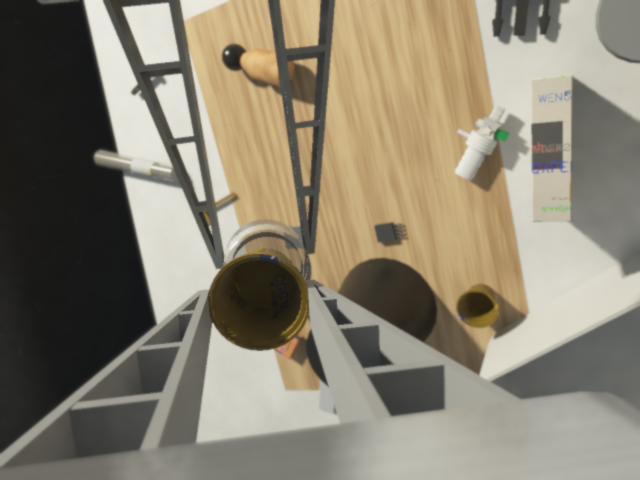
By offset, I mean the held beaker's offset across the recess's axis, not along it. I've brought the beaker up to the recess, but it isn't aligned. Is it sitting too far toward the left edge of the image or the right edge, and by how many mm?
The left edge, 1 mm
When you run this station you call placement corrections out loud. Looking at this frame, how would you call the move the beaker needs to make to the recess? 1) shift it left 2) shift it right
2
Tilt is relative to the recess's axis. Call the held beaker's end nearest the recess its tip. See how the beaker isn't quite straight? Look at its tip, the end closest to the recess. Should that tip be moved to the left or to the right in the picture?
Left
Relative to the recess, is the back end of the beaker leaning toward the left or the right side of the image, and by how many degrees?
Toward the left side, 6 degrees
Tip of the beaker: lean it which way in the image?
Left
